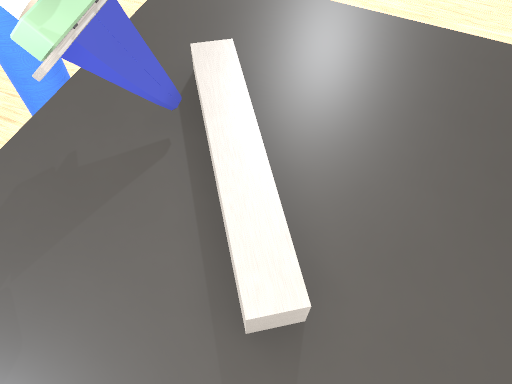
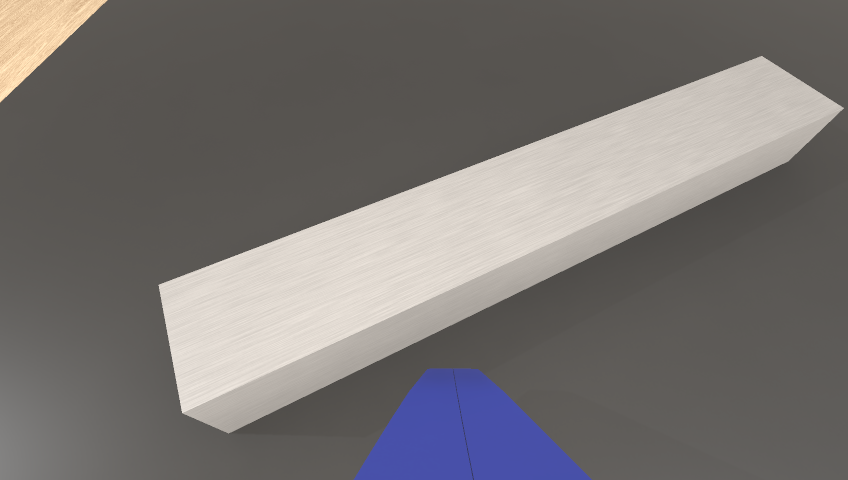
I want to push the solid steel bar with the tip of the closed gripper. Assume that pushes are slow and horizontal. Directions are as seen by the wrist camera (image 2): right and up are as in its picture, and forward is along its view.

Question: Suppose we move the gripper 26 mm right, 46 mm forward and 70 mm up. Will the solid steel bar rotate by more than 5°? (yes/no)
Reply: yes

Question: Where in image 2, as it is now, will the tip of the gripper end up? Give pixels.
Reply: (507, 167)
